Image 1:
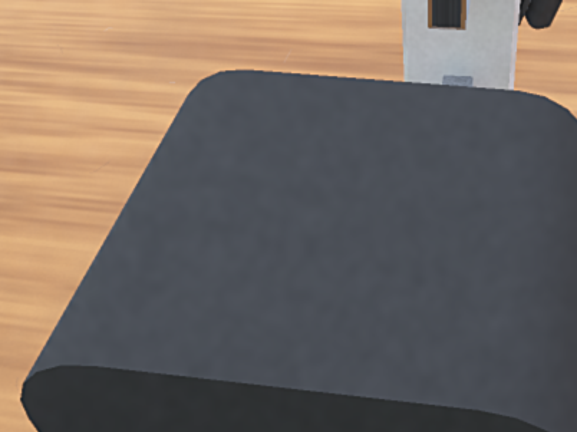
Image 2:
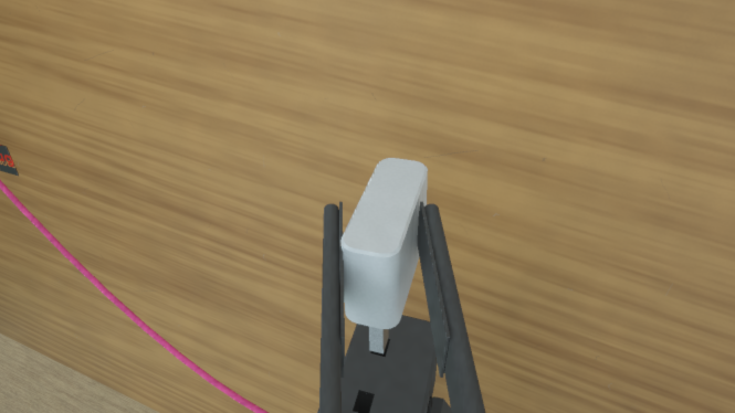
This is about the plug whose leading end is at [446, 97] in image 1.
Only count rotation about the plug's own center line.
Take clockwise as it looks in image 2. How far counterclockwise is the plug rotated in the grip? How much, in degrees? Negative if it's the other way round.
-19

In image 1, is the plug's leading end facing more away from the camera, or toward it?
Toward
